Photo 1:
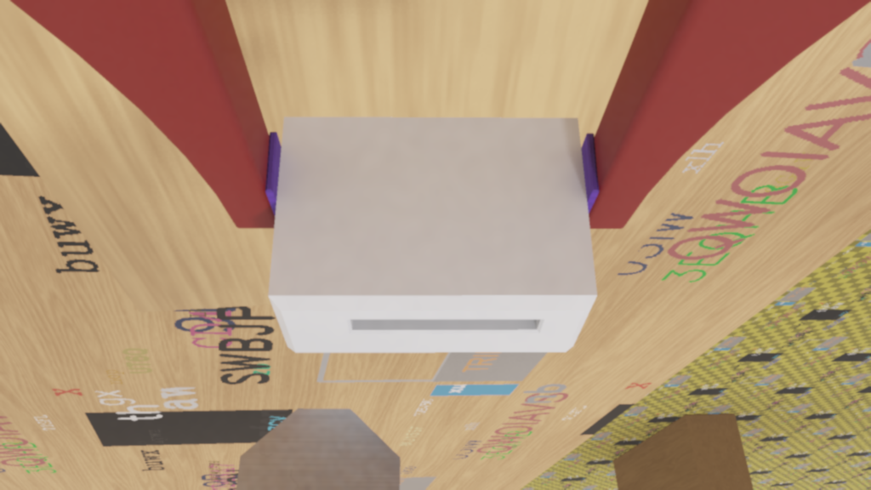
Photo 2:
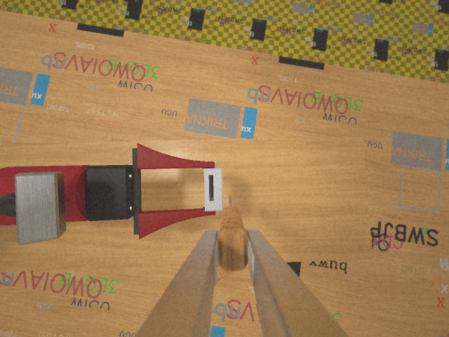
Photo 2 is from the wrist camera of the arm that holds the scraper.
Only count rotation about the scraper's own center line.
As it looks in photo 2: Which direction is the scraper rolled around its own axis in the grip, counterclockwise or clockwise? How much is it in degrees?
Counterclockwise, 1.9°
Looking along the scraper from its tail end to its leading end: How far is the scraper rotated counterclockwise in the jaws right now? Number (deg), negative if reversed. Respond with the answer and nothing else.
+1.9
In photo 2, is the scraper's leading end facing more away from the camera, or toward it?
Away
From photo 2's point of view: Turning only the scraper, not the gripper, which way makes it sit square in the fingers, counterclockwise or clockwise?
Clockwise
